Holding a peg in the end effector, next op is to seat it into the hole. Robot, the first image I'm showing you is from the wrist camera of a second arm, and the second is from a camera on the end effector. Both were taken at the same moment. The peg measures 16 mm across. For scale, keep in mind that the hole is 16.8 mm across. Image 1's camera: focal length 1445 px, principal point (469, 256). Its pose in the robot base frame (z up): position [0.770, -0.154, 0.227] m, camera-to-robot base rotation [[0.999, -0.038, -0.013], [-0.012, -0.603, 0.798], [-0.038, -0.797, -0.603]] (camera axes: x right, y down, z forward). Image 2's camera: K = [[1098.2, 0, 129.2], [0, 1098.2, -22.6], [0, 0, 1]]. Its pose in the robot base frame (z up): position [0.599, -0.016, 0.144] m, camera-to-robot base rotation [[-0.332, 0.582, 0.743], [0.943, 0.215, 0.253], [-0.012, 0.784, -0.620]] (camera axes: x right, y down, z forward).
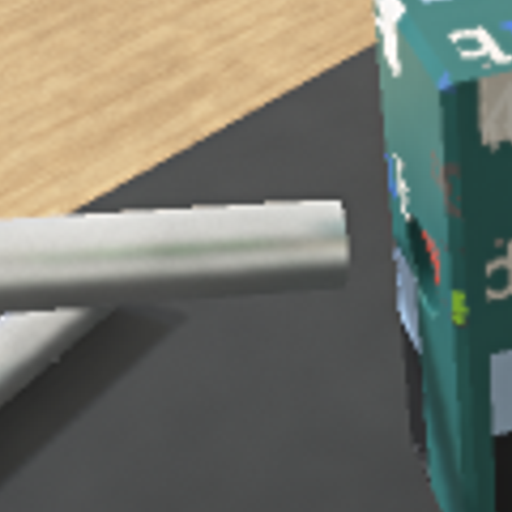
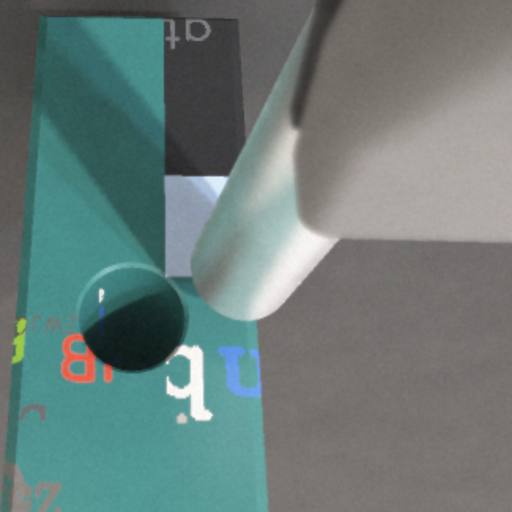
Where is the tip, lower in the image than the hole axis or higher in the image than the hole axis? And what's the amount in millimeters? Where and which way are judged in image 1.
7 mm higher
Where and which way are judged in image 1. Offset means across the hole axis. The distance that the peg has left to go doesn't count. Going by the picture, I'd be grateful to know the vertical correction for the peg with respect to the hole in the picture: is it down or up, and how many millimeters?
Down, 7 mm
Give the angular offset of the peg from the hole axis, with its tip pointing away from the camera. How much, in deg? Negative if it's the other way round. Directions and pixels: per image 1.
1
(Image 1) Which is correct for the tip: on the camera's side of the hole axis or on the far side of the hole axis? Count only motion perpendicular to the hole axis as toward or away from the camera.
Far side
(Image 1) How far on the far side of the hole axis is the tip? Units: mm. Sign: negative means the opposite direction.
16
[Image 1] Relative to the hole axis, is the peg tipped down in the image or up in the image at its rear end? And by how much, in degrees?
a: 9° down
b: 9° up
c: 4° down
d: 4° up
b
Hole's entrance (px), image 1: (421, 266)
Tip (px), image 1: (339, 244)
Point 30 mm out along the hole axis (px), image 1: (248, 307)
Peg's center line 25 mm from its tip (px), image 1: (197, 253)
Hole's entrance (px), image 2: (132, 316)
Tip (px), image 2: (242, 267)
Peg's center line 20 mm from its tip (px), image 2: (269, 227)
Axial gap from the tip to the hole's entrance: 10 mm
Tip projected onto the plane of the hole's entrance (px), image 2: (235, 294)
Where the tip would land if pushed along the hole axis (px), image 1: (395, 231)
